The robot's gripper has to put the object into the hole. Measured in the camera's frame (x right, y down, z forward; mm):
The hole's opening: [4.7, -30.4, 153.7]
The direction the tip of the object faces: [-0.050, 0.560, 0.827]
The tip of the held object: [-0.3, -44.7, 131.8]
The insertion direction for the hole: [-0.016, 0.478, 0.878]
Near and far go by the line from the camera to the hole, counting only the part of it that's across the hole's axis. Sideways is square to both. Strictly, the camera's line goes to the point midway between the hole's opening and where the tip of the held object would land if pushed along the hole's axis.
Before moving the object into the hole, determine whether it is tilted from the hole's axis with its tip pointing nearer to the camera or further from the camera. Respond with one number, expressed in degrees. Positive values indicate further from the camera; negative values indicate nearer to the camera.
-6
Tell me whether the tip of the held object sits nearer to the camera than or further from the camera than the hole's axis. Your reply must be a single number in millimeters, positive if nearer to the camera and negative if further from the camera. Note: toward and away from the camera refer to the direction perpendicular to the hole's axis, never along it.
-2
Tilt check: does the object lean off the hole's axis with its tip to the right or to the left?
Left
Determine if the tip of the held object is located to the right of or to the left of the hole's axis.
Left
